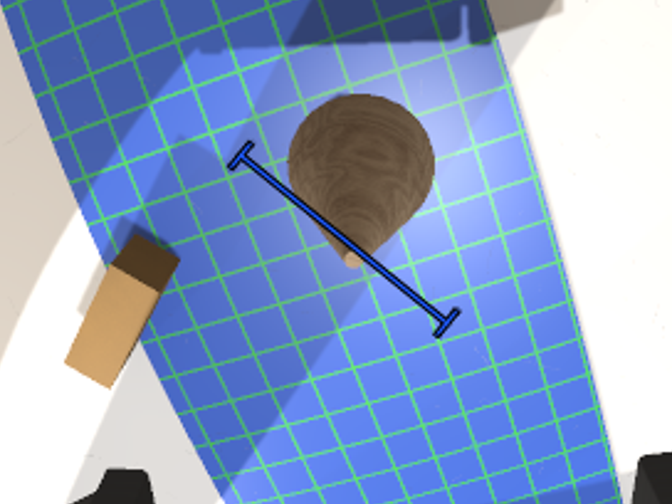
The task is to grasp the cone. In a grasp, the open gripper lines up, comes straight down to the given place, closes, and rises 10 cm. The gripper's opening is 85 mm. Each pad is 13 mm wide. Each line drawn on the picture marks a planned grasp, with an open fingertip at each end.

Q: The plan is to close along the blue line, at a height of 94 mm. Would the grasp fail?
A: No
